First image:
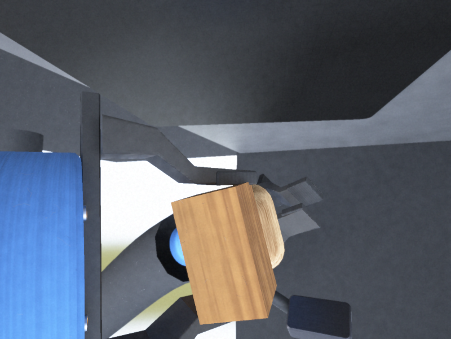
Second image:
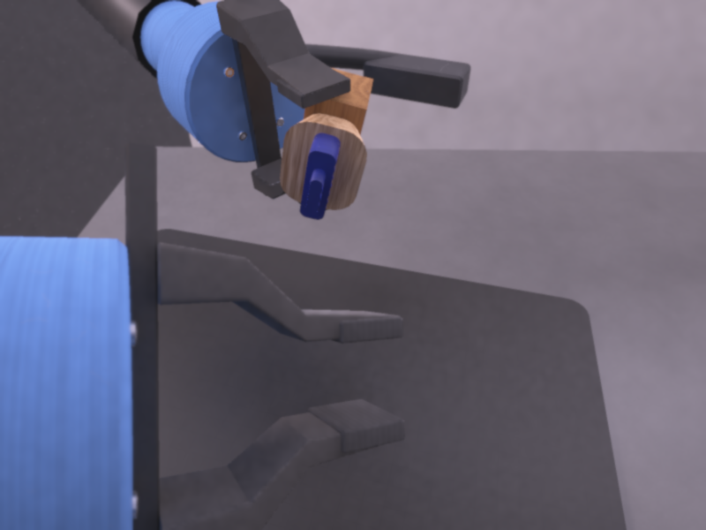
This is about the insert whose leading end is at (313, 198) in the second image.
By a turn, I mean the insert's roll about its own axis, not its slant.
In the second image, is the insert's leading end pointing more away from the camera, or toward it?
toward
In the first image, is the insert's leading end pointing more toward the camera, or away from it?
away
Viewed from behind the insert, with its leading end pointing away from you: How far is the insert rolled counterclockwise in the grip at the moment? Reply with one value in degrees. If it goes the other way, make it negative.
+13
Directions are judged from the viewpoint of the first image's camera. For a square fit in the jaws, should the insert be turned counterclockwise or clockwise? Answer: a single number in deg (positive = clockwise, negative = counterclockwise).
+13
